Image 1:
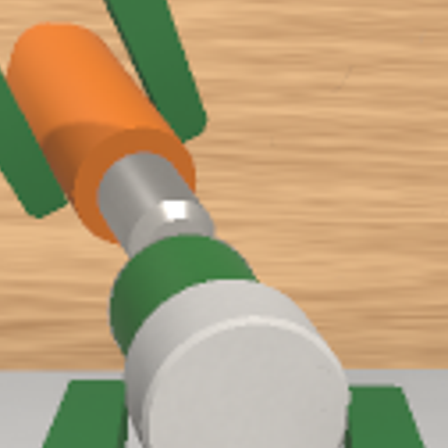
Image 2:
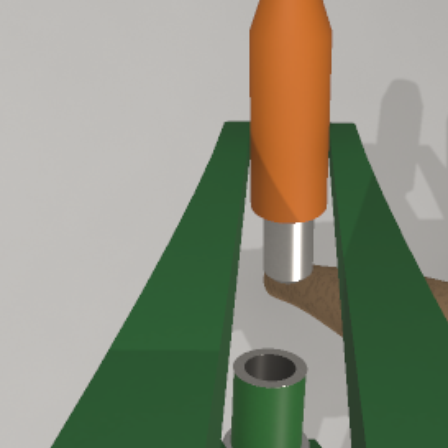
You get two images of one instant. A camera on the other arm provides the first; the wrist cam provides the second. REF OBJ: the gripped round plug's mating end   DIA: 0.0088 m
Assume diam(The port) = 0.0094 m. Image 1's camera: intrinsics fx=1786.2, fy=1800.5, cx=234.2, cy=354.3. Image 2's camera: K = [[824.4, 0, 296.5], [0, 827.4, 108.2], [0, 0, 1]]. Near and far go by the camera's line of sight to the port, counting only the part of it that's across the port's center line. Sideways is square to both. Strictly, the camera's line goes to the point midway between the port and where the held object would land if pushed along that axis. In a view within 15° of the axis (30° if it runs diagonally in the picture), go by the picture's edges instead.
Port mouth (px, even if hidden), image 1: (184, 307)
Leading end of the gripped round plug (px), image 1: (176, 247)
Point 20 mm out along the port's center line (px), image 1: (143, 234)
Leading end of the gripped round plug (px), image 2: (288, 273)
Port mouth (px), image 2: (270, 367)
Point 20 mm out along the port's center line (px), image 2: (275, 263)
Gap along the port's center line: 17 mm
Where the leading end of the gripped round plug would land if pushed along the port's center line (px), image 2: (282, 363)
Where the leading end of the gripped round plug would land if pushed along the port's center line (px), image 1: (215, 311)
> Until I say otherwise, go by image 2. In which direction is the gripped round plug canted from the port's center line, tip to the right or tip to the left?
Right
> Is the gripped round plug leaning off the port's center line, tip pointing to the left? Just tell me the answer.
No
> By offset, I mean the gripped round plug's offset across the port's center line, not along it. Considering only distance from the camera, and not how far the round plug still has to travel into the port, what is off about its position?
It is too far from the camera
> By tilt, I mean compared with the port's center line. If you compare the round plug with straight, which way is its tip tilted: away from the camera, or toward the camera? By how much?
Away from the camera, 10 degrees
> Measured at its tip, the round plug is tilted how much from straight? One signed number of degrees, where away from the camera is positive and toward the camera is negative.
+10°
